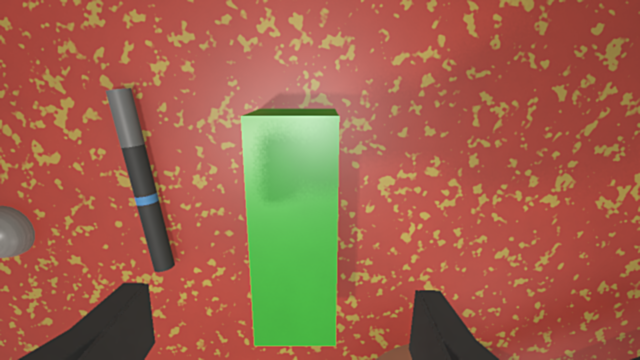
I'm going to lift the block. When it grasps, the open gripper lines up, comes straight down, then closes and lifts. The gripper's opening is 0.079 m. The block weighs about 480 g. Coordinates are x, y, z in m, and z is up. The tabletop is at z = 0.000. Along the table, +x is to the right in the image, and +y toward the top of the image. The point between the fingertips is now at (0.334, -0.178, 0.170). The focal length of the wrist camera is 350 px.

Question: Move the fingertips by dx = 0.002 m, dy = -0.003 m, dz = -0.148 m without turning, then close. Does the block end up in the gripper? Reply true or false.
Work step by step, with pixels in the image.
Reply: Open fingertips: (252, 186) and (362, 189)
Their height above the table: 0.022 m
Way in: clear.
The fingers overlap it by 0.042 m from their tips.
Width at the pads: 0.055 m
Once gripped, the pads press on it head-on.
Weight: about 480 g
Center of mass: (296, 222), 0.023 m horizontally from the middle of where it's gripped
The pads can hold that.
Answer: true
